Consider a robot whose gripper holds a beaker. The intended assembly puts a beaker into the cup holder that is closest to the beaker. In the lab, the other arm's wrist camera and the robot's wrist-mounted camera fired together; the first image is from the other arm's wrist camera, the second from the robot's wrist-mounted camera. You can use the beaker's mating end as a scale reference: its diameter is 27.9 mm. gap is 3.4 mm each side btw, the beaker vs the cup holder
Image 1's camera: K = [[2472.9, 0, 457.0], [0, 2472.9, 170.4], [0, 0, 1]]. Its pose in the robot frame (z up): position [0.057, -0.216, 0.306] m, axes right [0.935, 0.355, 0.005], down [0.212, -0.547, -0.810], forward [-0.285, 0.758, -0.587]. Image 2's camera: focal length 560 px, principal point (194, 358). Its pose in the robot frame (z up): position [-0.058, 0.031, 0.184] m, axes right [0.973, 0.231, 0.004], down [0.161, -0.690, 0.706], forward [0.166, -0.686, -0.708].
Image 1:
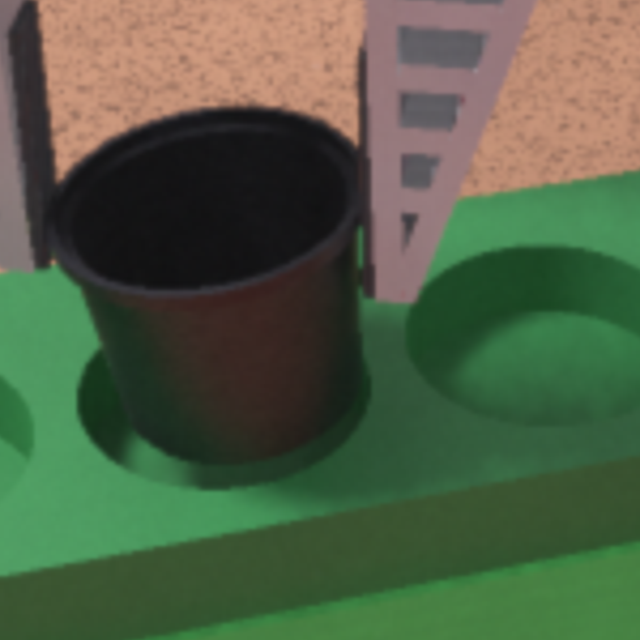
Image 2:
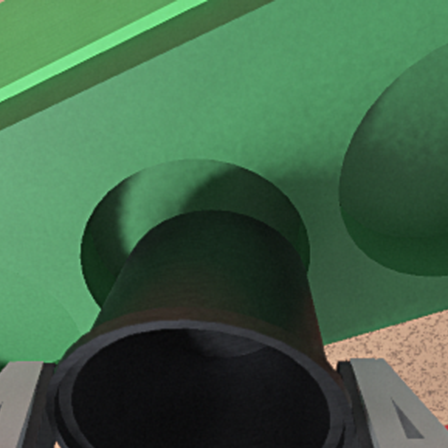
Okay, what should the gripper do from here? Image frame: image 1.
Swing the beaker's rear end 6° right, pivoting on its leading end. Shift the beaker 3.0 mm away from the camera. Then slide it straight in.
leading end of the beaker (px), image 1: (244, 384)
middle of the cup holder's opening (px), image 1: (224, 388)
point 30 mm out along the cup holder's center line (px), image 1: (210, 183)
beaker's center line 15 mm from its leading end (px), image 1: (223, 282)
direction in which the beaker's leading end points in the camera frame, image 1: [0.10, 0.81, 0.57]
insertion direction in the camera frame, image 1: [-0.01, 0.81, 0.59]
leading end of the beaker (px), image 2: (215, 292)
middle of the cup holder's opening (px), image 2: (195, 267)
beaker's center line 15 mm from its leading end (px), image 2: (206, 362)
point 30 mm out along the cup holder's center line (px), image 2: (196, 423)
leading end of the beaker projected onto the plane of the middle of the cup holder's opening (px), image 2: (214, 280)
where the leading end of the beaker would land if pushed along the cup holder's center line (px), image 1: (245, 403)

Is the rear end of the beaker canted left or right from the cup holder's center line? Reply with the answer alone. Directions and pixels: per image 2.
left
